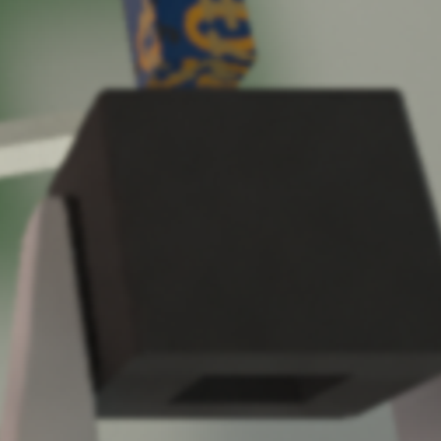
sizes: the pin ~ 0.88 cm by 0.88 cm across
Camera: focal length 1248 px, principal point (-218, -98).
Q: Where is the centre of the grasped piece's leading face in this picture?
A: (208, 143)

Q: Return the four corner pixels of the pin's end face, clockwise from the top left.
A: (161, 58), (258, 58), (228, 98), (137, 98)

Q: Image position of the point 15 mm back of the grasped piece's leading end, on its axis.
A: (241, 312)

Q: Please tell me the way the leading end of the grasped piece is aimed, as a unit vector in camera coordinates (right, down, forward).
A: [0.00, -0.84, 0.54]

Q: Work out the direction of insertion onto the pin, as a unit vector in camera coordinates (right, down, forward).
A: [0.00, -0.84, 0.54]

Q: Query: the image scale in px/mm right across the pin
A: 11.2

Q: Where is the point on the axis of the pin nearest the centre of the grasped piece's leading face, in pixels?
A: (208, 143)

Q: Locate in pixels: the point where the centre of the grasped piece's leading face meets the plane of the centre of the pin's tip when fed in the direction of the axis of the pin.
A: (196, 79)

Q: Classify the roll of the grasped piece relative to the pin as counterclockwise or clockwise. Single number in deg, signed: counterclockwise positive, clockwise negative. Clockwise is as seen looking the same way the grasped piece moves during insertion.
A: 0

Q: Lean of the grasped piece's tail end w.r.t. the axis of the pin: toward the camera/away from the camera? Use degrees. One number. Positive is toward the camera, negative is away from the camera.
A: 0

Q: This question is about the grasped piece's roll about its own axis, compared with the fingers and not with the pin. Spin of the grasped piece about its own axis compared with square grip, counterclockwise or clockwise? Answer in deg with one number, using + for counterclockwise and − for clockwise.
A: 0
